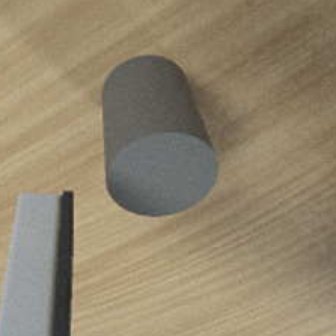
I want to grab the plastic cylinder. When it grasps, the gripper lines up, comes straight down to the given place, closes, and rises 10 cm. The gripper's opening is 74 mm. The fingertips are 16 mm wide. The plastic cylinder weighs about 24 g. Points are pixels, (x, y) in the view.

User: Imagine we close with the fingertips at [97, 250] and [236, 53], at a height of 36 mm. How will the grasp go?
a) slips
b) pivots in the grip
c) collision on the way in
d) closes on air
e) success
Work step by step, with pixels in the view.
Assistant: Way in: clear.
The fingers overlap it by 4 mm from their tips.
Width at the pads: 28 mm
Once gripped, the pads press on it head-on.
Weight: about 24 g
Center of mass: [153, 131], 0 mm horizontally from the middle of where it's gripped
The pads can hold that.
Answer: e
